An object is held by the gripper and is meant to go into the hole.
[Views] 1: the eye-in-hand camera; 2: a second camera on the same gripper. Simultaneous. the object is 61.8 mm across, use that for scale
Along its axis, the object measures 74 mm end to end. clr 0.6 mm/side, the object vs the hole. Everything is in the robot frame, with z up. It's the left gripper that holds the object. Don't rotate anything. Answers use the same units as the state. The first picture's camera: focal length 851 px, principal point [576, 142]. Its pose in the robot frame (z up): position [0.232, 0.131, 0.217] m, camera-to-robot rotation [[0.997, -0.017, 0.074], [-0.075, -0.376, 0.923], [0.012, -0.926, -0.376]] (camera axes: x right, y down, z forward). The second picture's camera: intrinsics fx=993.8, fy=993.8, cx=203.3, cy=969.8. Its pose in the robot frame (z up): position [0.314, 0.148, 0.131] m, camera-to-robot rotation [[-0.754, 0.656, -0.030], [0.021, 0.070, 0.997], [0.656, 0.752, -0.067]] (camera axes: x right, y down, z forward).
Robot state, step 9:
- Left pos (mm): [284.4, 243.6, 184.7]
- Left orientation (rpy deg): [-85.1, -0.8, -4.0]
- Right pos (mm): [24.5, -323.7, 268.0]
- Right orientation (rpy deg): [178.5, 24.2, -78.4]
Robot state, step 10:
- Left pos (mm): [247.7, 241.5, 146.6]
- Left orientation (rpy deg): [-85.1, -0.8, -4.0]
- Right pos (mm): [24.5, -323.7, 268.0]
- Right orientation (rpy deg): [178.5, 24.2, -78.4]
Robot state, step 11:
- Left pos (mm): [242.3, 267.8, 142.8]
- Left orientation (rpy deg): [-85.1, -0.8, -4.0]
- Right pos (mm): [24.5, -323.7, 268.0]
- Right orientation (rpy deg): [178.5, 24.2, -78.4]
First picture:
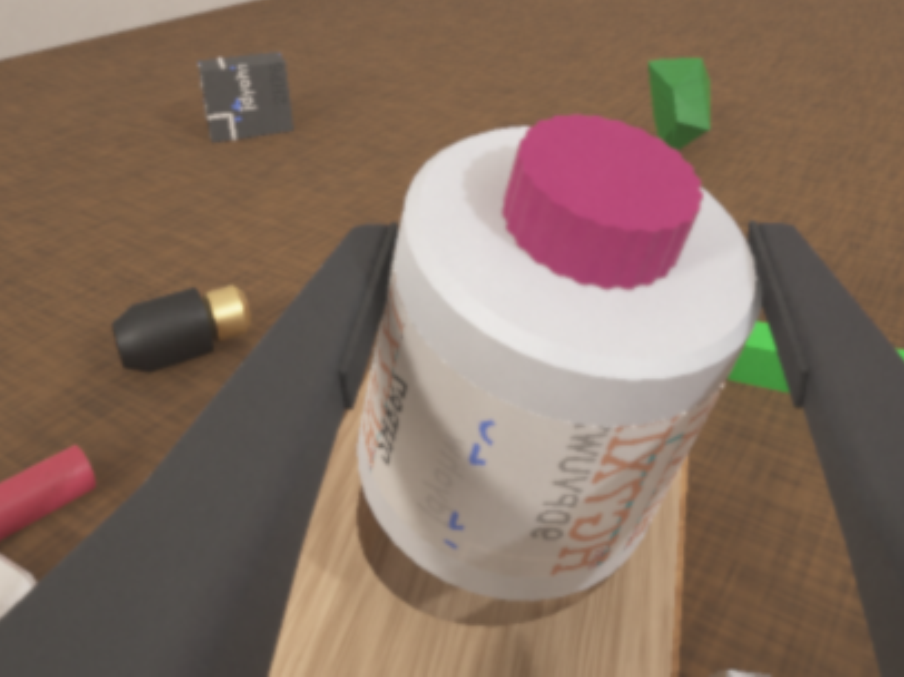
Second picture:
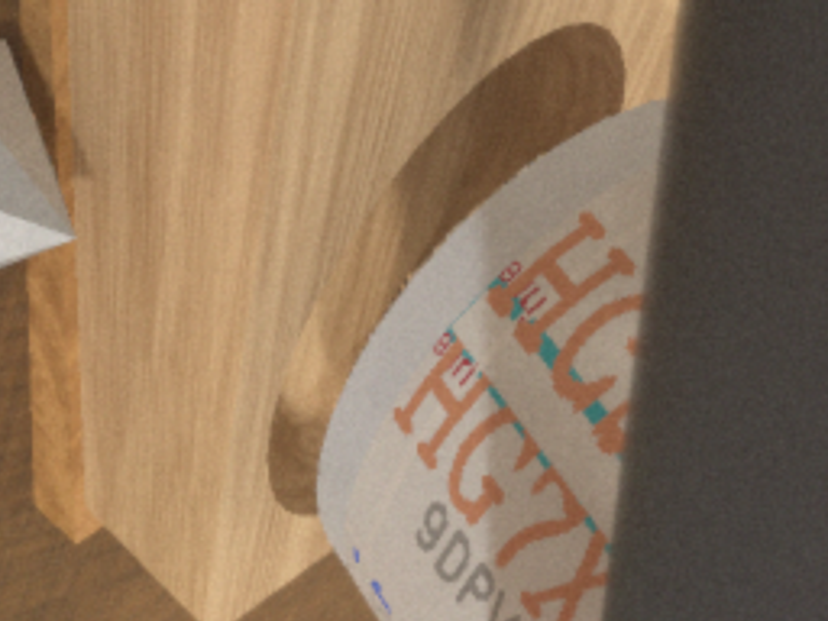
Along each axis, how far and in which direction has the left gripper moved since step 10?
[-5.4, 26.3, -3.8]
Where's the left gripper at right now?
[242.3, 267.8, 142.8]
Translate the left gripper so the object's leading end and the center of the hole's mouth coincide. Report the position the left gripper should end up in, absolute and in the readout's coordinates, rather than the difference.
[240.3, 275.1, 126.7]
